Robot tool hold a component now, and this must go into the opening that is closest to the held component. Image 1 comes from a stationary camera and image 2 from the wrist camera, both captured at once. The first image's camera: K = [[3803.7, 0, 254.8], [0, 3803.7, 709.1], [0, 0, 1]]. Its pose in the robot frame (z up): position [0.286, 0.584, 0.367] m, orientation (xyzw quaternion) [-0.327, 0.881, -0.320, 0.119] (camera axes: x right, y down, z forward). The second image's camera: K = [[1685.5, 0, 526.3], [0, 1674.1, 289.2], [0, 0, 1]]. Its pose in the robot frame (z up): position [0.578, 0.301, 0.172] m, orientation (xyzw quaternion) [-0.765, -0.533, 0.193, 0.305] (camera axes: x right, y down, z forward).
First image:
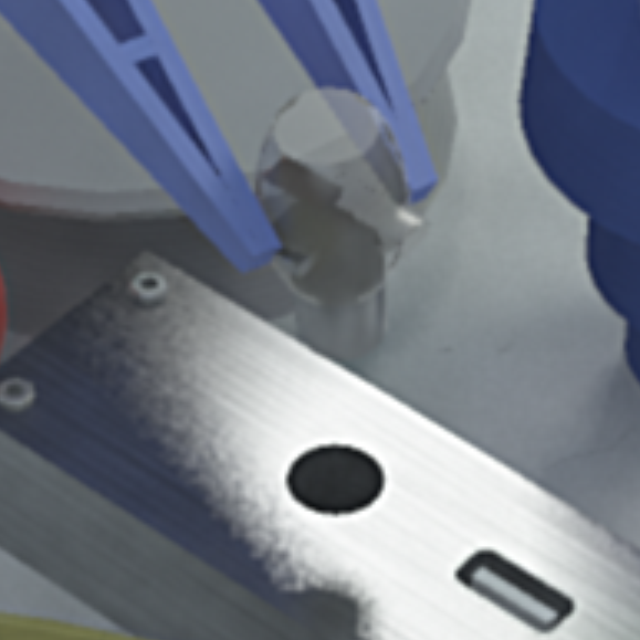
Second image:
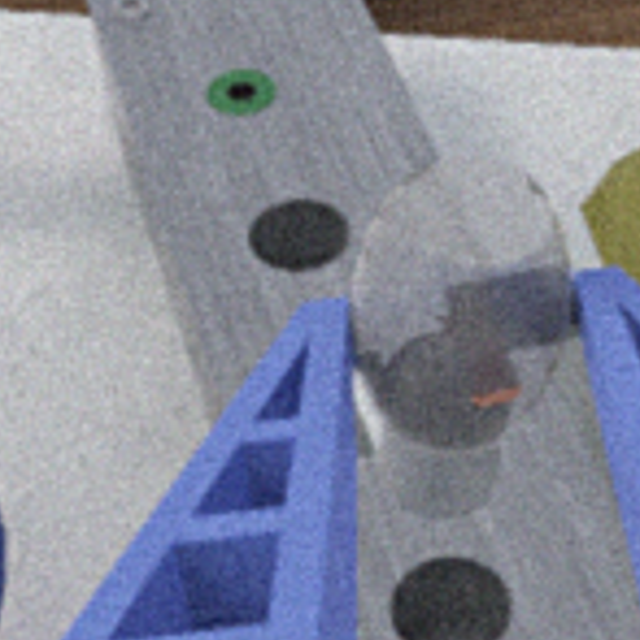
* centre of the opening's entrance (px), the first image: (335, 479)
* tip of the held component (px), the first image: (342, 328)
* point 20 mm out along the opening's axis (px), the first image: (338, 365)
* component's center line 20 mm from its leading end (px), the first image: (333, 210)
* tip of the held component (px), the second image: (438, 473)
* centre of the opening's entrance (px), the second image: (451, 607)
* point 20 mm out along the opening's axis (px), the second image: (450, 494)
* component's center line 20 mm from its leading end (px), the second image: (458, 327)
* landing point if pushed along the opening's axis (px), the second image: (440, 616)
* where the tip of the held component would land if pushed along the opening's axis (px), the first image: (339, 471)

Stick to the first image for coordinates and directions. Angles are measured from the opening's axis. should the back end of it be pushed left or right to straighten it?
right

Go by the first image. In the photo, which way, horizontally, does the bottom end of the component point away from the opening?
Right

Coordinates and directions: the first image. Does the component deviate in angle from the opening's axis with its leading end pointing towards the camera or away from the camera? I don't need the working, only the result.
away

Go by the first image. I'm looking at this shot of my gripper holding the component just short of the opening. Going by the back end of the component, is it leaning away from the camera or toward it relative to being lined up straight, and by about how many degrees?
Toward the camera, 3°

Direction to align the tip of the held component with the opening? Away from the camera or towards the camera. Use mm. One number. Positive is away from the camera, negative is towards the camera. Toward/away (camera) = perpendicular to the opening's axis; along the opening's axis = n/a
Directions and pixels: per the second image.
1.0

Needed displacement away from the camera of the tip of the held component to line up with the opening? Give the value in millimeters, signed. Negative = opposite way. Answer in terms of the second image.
1.0
